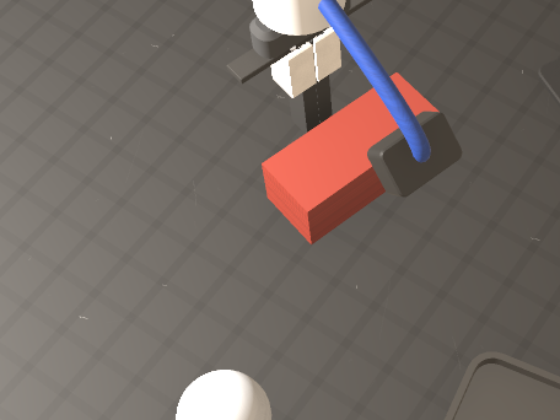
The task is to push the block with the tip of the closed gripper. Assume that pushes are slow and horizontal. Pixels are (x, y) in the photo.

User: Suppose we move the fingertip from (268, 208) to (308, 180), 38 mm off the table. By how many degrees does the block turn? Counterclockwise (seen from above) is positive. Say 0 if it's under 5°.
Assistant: 0
